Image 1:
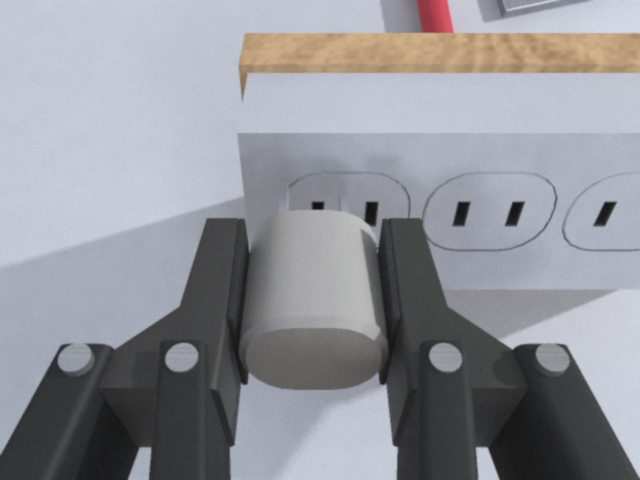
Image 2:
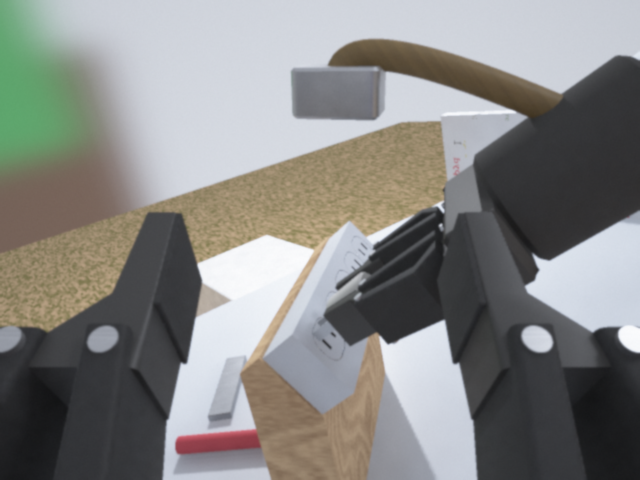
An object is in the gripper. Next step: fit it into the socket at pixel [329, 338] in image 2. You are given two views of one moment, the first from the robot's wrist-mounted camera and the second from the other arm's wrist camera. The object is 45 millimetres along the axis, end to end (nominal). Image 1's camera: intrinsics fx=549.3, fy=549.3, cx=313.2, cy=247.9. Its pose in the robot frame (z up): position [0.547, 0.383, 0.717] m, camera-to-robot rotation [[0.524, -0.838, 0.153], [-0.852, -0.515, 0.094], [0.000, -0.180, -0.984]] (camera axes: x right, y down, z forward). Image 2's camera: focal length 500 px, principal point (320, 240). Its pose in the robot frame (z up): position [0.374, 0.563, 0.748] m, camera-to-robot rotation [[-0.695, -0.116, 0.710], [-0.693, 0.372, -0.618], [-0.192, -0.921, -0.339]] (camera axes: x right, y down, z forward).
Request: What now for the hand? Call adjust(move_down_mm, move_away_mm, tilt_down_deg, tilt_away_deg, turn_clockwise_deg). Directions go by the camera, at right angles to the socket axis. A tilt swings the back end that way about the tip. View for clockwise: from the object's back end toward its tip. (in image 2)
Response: adjust(7.1, 9.8, 0, 0, 0)
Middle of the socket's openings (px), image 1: (344, 214)
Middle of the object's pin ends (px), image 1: (313, 189)
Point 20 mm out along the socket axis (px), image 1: (348, 275)
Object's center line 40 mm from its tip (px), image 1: (313, 336)
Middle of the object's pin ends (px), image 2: (318, 331)
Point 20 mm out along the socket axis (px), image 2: (352, 320)
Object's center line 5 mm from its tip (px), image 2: (324, 326)
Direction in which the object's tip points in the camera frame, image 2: [-0.67, 0.61, 0.43]
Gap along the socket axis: 2.9 mm
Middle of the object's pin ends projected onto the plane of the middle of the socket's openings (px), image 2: (315, 334)
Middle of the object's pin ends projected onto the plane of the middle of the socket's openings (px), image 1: (313, 181)
